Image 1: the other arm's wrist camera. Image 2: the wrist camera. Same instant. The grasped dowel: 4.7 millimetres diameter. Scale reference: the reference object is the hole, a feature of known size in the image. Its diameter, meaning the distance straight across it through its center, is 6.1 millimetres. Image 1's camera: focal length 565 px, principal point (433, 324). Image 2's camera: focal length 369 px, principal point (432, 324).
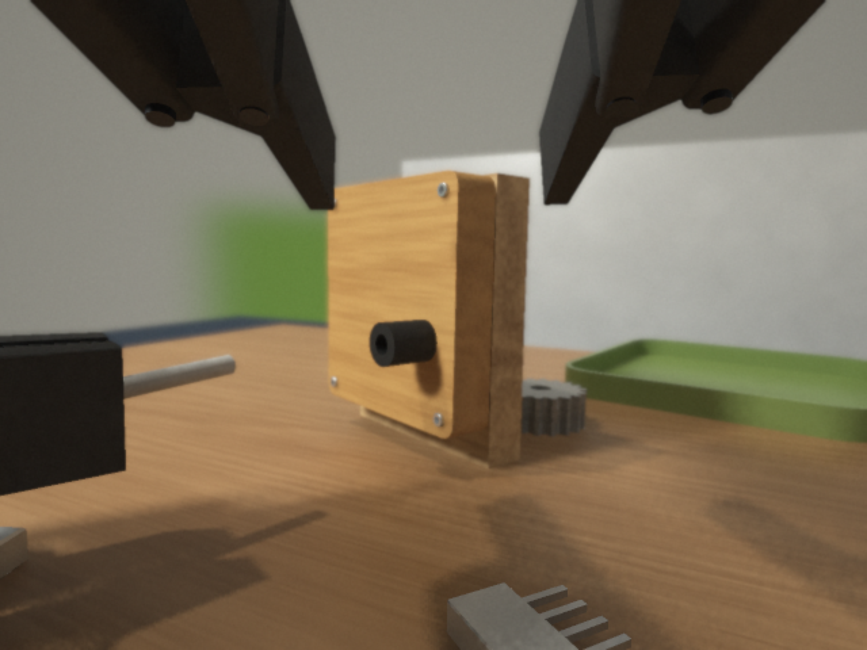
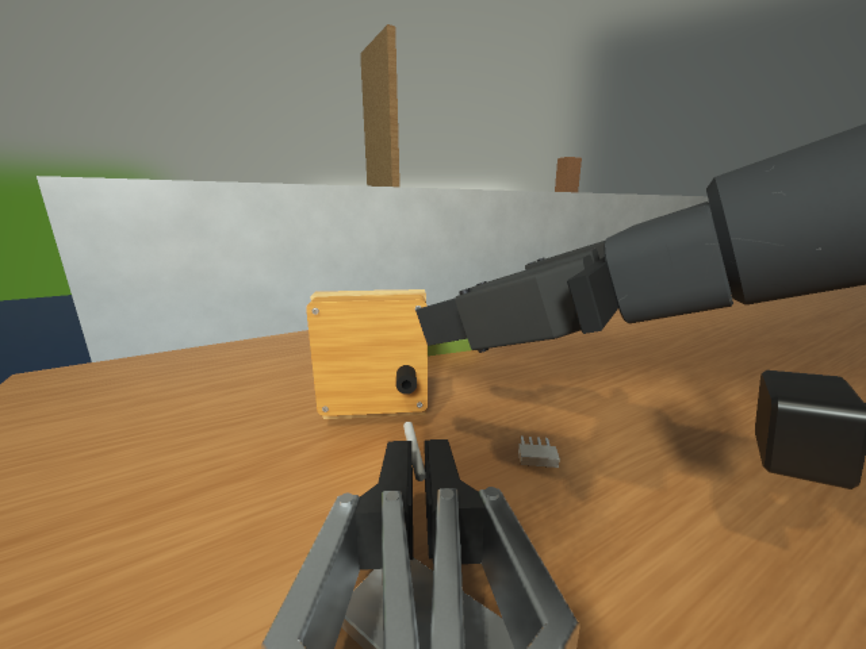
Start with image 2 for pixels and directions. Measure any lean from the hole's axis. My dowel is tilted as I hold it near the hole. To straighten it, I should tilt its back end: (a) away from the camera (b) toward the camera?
b
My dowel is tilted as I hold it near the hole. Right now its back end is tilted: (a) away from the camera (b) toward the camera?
a
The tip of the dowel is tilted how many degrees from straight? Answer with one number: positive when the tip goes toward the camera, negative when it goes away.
+5°
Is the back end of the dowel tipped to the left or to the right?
right
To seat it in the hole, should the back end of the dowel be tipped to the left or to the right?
left
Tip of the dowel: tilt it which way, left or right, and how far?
8° to the right
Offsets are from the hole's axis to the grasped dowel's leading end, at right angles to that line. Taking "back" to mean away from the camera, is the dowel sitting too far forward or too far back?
too far back
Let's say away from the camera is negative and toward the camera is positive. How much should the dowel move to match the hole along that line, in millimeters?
+1 mm
